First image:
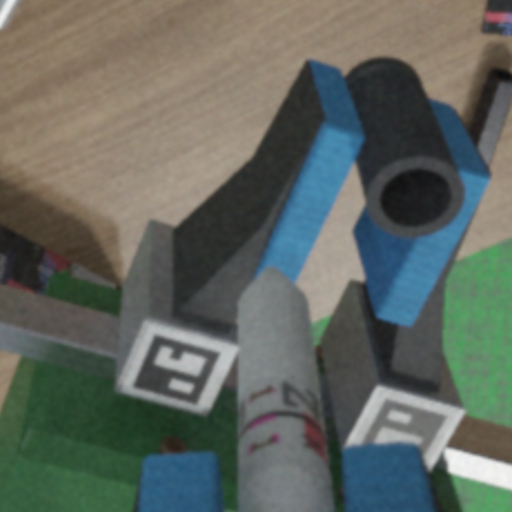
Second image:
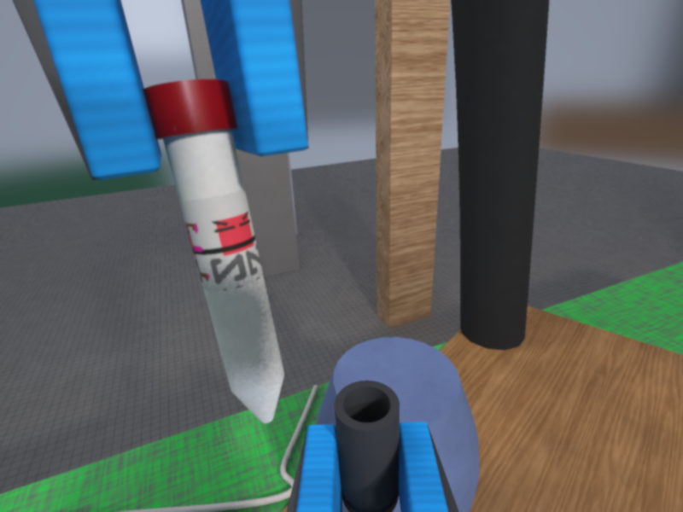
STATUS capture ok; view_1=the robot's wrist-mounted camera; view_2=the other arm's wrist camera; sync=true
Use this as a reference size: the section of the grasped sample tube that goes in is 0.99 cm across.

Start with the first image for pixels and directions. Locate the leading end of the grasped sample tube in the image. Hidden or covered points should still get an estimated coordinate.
[271, 273]
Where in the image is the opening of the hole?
[415, 198]
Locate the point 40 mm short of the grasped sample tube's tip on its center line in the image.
[284, 480]
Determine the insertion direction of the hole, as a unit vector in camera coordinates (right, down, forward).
[-0.01, -0.43, 0.90]
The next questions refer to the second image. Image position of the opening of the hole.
[366, 403]
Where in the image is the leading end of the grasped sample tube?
[267, 418]
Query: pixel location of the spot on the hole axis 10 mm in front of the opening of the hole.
[365, 369]
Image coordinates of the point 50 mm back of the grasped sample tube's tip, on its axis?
[201, 150]
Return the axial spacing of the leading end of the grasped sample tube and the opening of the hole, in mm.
10.4 mm
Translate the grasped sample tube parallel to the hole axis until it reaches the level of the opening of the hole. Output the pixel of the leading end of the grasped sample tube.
[274, 455]
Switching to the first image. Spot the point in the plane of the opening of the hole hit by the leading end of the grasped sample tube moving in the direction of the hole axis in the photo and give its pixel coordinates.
[266, 228]
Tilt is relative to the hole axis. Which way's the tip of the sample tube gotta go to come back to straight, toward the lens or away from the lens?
Toward
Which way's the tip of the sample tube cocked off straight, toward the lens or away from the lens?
Away
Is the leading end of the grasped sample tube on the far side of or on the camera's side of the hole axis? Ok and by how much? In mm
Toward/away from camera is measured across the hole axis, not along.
Far side, 0.3 mm
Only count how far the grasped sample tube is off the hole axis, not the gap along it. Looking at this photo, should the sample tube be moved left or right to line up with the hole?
It should be moved right.
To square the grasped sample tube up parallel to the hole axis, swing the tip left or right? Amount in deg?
0°
